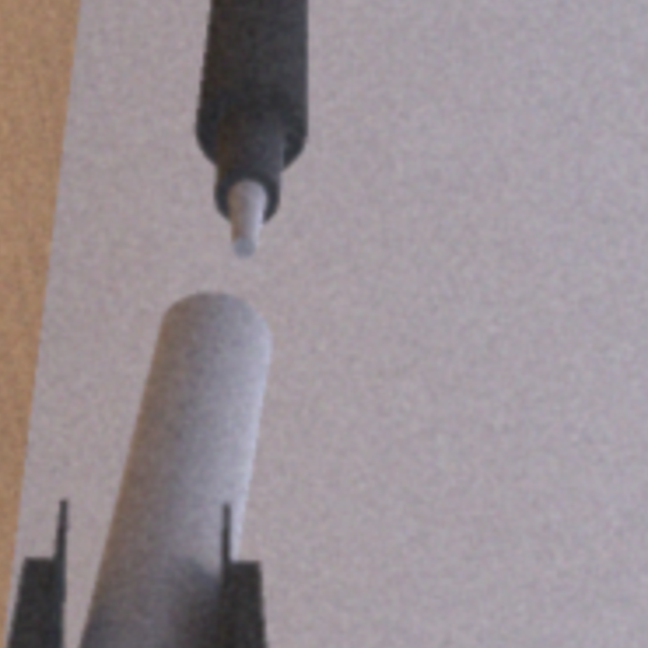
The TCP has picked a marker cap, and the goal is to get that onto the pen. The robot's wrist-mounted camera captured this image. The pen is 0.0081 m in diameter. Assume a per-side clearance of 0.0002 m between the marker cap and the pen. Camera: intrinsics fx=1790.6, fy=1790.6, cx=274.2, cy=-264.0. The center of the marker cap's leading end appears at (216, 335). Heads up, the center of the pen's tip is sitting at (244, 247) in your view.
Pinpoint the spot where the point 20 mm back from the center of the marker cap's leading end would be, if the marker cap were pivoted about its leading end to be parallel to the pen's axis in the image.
(205, 469)
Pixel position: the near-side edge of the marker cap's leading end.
(218, 290)
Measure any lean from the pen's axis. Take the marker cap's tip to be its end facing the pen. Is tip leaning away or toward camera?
toward
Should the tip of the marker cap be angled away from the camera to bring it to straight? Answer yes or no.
yes
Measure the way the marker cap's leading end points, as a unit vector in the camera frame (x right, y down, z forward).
[0.11, -0.37, 0.92]
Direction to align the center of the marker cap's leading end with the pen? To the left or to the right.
Right
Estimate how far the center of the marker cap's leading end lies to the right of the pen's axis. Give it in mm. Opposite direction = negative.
-2.2
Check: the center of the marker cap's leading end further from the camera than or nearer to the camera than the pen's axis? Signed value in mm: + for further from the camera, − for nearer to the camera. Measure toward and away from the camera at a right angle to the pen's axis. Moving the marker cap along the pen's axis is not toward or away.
3.2
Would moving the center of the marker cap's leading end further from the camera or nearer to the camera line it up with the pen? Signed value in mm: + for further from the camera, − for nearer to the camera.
-3.2
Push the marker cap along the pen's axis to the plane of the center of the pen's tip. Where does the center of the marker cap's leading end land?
(221, 273)
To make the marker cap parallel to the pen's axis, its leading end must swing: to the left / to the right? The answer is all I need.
Left
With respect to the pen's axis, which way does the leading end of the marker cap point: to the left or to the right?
Right
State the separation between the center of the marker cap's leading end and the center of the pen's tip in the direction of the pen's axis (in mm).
11.1
